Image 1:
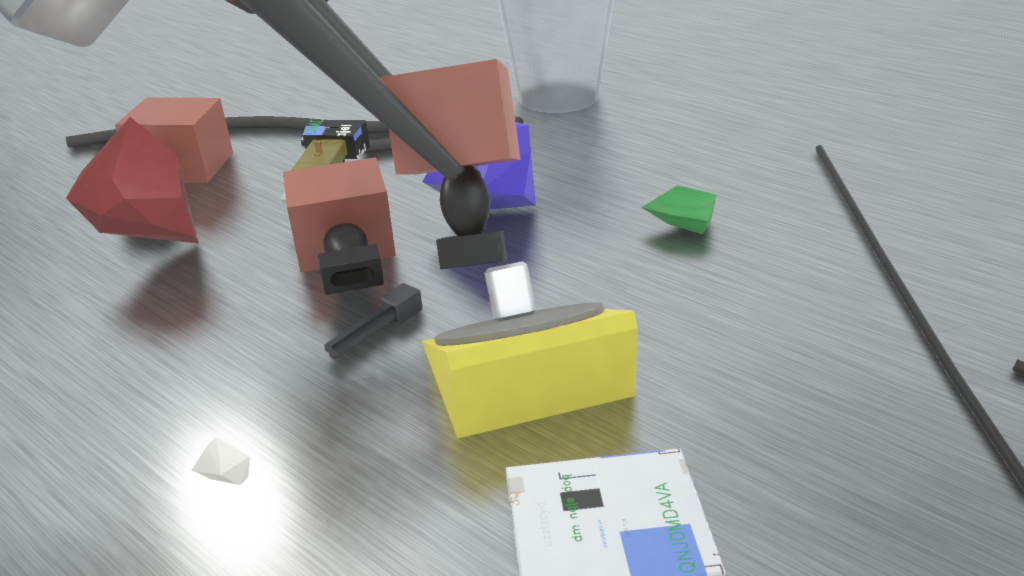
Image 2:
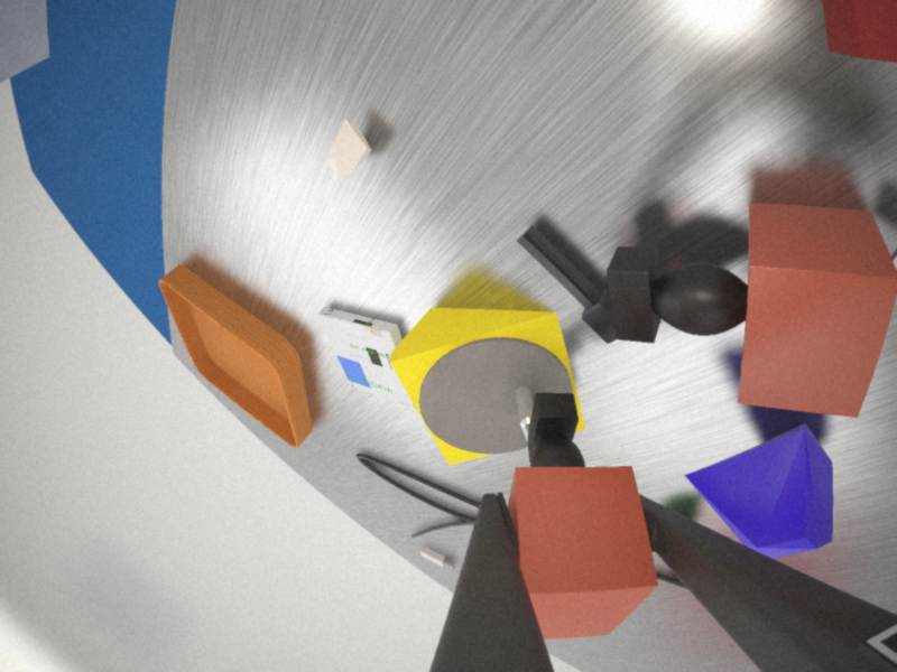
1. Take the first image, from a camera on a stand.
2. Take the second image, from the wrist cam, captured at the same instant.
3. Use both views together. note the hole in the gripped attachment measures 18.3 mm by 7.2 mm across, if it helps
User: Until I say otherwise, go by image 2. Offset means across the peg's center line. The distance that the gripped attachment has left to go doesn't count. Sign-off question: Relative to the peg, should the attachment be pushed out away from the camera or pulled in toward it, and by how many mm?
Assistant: Out away from the camera, 11.0 mm
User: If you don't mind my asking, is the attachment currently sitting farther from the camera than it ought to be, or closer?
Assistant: closer
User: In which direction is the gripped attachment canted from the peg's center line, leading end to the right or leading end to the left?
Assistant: right
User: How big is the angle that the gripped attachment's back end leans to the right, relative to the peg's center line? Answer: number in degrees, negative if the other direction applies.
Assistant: -4
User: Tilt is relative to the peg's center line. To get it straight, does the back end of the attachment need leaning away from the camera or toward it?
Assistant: Toward the camera
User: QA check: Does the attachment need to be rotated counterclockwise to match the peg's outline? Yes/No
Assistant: Yes
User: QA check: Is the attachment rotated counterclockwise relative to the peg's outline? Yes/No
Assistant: No
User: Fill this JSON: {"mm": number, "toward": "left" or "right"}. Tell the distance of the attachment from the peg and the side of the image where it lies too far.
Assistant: {"mm": 7.7, "toward": "right"}
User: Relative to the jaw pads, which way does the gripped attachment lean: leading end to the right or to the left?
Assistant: right
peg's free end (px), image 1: x=505, y=265
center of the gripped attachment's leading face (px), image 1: x=474, y=264
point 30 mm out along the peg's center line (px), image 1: x=490, y=188
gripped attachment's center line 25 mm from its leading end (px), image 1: x=465, y=200
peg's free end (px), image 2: x=532, y=435
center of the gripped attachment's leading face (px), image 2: x=549, y=416
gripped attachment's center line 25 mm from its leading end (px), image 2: x=557, y=473
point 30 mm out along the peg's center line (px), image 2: x=543, y=499
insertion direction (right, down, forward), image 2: [0.00, -0.57, 0.82]
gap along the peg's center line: 2.7 mm
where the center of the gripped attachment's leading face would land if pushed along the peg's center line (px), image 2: x=548, y=411
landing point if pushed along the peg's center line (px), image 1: x=475, y=270
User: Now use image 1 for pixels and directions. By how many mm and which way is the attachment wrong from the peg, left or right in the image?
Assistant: 11.8 mm left
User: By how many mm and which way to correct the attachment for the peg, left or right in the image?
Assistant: 11.8 mm right
